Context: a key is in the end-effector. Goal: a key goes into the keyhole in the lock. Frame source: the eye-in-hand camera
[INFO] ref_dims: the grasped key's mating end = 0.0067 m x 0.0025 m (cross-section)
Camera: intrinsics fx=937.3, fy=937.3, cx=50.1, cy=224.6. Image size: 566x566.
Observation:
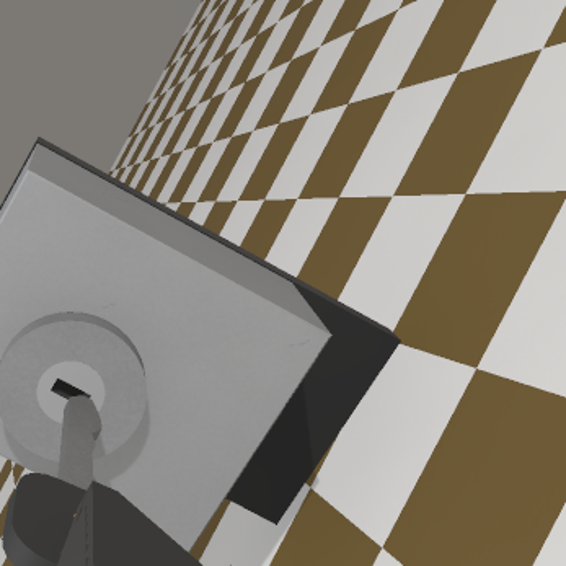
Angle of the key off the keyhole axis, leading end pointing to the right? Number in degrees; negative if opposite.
+1
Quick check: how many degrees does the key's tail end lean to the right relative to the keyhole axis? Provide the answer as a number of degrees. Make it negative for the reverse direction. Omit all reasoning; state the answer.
-1
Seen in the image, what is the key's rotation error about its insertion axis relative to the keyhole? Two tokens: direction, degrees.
anticlockwise 5
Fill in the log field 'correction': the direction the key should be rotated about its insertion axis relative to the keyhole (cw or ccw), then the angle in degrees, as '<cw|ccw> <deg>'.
cw 5
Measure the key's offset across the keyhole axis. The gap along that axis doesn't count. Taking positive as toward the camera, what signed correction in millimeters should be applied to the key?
+1.1 mm
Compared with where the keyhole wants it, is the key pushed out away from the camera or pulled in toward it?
Pushed out
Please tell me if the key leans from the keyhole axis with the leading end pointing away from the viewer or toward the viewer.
Toward
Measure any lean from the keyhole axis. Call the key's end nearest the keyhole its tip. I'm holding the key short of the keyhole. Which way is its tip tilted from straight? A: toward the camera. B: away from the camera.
A
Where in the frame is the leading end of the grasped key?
(84, 402)
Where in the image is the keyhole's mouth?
(70, 392)
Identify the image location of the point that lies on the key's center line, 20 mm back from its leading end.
(81, 456)
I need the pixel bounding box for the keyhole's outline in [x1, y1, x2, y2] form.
[50, 377, 91, 408]
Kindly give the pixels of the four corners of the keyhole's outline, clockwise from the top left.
(57, 377), (91, 395), (83, 408), (50, 390)
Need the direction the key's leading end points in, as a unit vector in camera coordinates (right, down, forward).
[0.05, -0.26, 0.97]
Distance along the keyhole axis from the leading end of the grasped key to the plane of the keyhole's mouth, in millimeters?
1.9 mm
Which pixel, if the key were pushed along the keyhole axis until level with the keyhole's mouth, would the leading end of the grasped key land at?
(84, 398)
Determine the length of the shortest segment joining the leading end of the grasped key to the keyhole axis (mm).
2.7
